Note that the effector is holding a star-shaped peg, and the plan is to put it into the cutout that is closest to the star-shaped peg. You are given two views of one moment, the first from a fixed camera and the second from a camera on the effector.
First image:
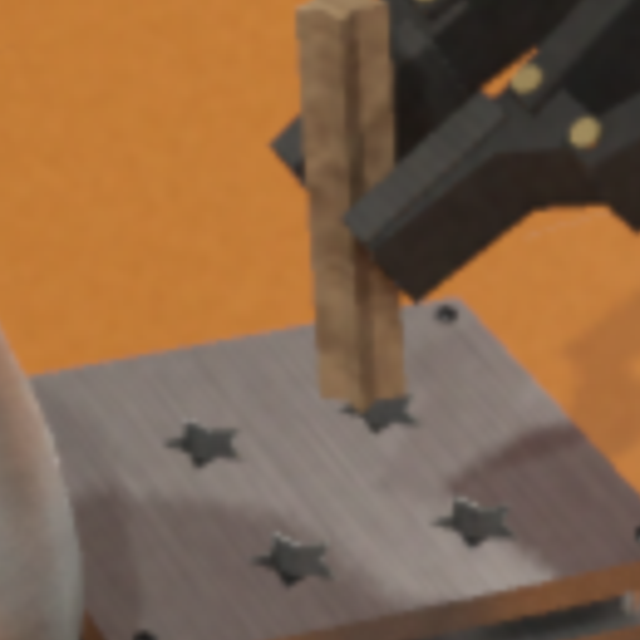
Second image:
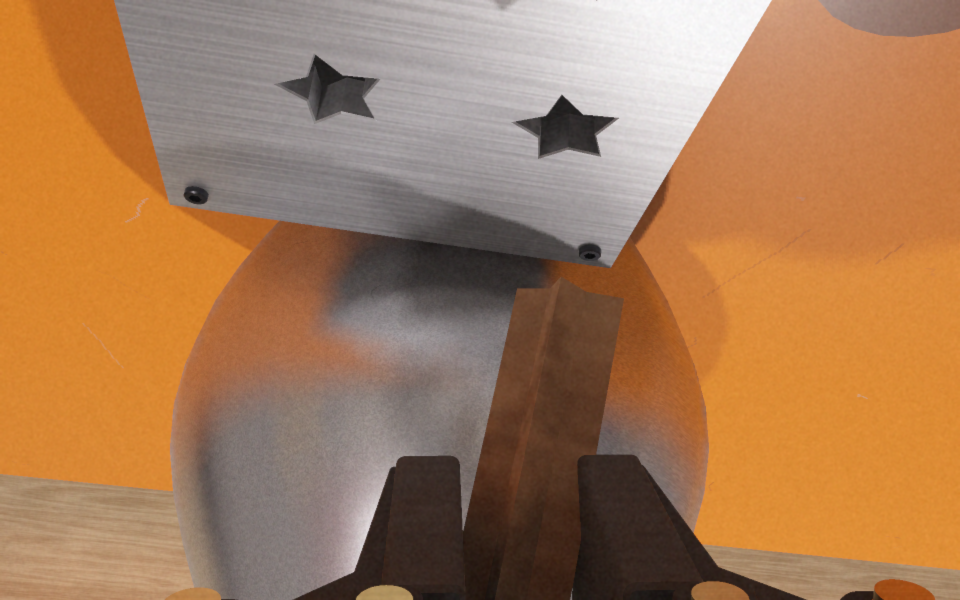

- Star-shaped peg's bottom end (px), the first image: (363, 390)
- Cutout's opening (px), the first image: (294, 560)
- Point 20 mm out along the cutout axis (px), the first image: (308, 464)
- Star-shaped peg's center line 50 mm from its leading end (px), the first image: (347, 113)
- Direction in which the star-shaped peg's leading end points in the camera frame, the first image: [0.13, 0.82, 0.56]
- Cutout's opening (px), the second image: (566, 131)
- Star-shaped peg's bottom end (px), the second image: (573, 300)
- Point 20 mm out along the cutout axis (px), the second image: (561, 243)
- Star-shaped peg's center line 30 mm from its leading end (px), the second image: (526, 534)
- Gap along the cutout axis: 33 mm
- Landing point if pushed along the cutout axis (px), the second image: (579, 96)
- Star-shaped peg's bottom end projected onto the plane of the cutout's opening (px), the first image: (338, 551)
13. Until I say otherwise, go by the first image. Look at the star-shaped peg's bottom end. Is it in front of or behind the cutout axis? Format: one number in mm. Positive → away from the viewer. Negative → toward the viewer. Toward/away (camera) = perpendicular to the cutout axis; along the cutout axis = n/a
+4
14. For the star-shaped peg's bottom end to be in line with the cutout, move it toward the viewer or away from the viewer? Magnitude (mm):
Toward, 4 mm
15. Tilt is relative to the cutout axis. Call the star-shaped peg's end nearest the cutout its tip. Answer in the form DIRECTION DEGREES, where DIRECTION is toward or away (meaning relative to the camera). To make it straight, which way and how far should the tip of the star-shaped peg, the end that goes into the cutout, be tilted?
away 2.2
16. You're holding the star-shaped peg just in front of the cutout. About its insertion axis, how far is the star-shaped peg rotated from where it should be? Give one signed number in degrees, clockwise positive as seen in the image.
-6.9°
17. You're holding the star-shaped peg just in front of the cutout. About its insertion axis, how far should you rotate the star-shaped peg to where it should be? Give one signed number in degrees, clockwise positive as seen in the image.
+6.9°
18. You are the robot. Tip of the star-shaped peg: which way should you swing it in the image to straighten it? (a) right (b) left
b
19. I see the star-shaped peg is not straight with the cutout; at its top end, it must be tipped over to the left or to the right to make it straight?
It must be tipped to the right.
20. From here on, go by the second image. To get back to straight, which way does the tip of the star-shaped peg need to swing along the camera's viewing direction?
Away from the camera
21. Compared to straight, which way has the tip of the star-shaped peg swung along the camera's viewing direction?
Toward the camera
